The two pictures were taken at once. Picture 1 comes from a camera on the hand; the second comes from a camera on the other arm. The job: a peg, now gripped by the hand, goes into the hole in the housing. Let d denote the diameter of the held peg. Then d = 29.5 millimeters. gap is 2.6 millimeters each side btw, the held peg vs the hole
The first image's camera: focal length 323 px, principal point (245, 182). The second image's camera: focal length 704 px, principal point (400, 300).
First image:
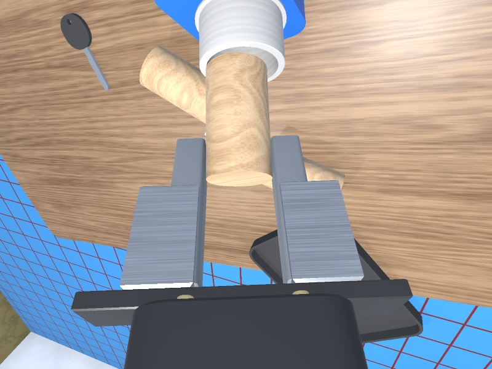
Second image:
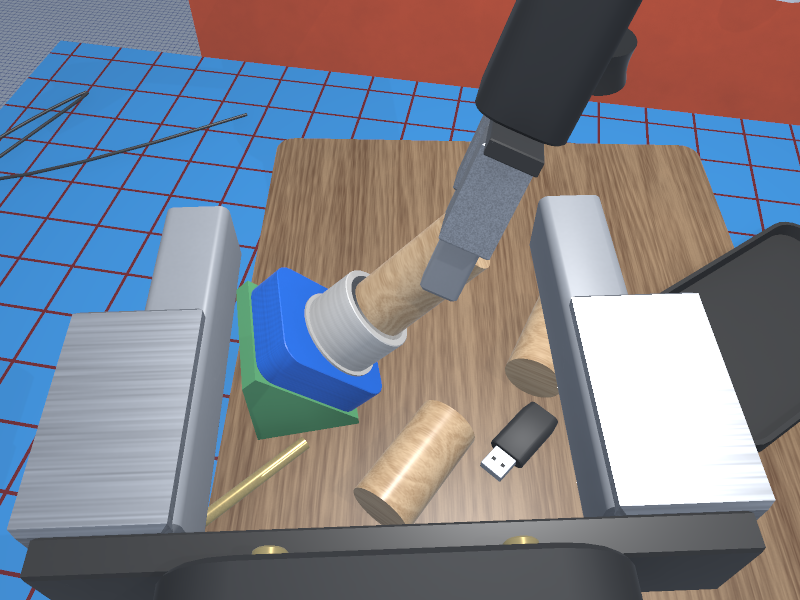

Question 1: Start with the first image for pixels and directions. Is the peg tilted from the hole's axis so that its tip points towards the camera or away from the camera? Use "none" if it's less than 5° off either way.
none

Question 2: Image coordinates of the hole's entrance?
(242, 67)

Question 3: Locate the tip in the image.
(236, 71)

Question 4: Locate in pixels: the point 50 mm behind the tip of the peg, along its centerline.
(239, 171)

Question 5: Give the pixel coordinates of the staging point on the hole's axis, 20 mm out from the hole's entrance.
(243, 106)

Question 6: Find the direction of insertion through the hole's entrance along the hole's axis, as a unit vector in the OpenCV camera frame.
[-0.04, -0.98, 0.18]

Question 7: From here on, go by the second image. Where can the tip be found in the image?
(379, 308)

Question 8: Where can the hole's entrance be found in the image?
(377, 307)

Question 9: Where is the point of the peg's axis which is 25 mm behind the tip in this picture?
(418, 277)

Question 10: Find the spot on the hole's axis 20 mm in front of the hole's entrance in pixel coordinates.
(409, 284)

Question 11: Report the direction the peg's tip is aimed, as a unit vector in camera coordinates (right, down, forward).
[-0.71, 0.55, 0.45]

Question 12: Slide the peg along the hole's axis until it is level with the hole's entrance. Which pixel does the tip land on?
(376, 310)

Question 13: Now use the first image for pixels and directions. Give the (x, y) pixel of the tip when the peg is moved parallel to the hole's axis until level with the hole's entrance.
(236, 67)

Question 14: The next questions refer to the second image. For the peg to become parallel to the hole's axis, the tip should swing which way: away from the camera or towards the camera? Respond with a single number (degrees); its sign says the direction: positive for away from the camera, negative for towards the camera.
-1.0
